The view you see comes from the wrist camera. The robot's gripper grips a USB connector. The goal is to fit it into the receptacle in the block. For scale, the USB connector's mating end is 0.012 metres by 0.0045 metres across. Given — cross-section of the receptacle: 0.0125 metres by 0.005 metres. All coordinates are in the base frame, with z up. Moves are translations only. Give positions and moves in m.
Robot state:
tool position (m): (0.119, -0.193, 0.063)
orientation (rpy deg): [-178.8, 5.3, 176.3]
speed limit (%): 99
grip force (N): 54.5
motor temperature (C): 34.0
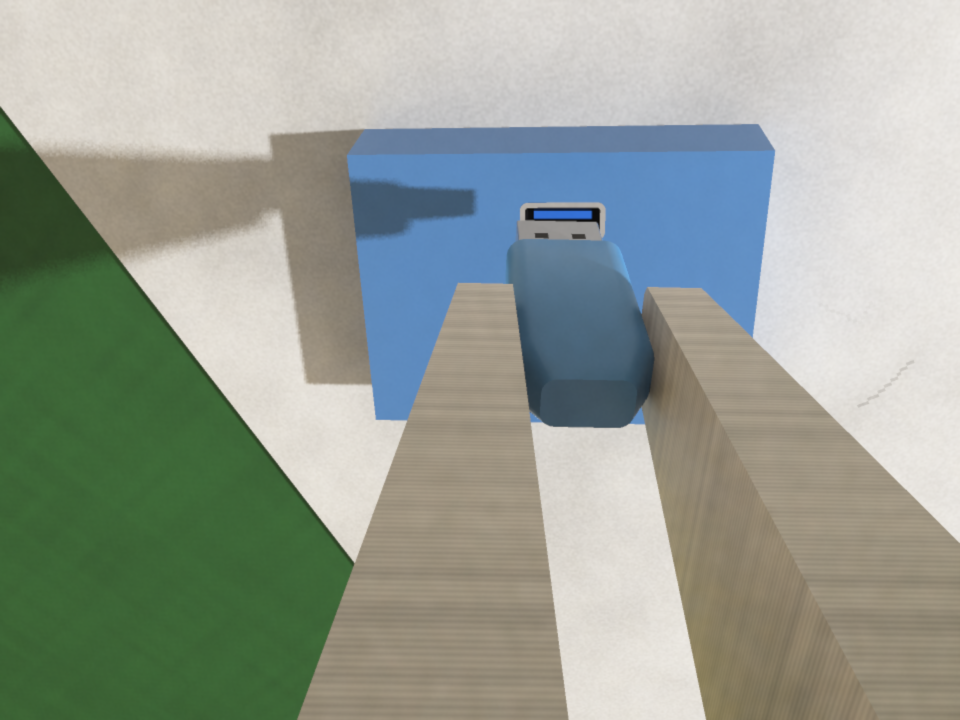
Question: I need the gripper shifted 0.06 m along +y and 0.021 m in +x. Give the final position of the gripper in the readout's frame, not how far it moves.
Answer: (0.140, -0.133, 0.063)
